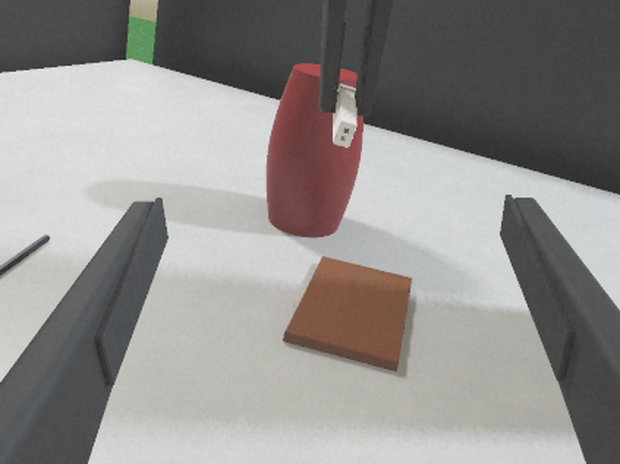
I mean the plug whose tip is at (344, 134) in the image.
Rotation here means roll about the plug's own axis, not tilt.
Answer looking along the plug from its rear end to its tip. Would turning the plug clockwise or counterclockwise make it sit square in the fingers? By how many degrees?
clockwise, 9°

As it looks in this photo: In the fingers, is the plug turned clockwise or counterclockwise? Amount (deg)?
clockwise, 9°

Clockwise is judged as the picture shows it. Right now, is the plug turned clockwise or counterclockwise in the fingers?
clockwise
